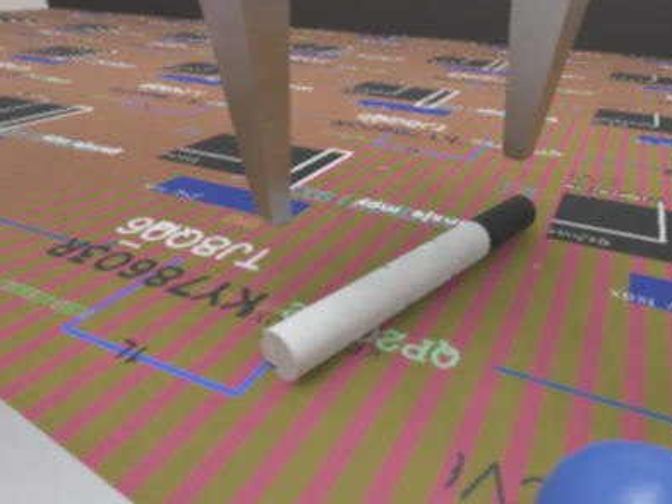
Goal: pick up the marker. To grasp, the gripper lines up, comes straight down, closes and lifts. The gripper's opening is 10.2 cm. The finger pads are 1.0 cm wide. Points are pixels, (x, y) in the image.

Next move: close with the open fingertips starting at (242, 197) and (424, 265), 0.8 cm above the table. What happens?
A finger hits the marker on the way in.
